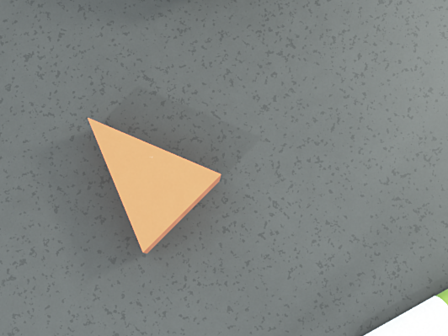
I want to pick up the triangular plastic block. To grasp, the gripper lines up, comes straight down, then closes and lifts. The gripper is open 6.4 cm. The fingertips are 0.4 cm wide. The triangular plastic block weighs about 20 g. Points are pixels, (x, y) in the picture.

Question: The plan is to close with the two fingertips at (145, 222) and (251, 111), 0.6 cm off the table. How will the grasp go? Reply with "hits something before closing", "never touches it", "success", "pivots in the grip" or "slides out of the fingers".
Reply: hits something before closing
